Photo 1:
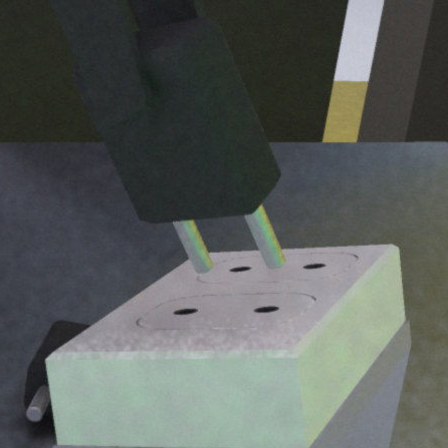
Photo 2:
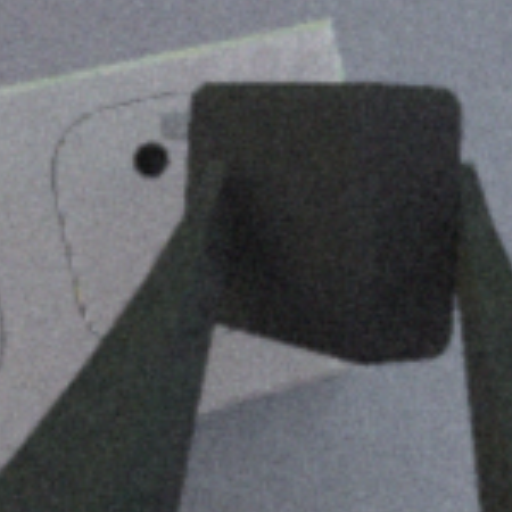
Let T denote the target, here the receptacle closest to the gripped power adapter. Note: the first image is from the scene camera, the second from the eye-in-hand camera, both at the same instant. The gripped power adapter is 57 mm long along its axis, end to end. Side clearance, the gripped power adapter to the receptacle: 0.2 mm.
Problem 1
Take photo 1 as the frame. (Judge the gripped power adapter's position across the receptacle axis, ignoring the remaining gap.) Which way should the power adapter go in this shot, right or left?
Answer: It should go left.
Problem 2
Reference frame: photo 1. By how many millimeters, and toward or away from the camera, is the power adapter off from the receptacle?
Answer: 1.6 mm toward the camera.
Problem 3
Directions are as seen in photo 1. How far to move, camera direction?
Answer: 1.6 mm away from the camera.
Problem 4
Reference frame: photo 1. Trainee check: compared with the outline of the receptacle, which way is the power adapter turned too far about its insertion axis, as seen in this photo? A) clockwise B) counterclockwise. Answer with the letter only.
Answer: A
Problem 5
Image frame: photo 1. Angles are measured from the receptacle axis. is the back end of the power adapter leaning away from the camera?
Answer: no
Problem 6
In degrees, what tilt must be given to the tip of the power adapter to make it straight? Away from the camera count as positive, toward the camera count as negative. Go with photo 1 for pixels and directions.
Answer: -16°
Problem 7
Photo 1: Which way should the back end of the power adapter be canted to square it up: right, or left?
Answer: It should be canted right.
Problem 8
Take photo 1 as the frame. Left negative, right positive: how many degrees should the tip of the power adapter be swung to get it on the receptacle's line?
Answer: -15°
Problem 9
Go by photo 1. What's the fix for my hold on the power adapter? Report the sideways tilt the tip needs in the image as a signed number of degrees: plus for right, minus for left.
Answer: -15°
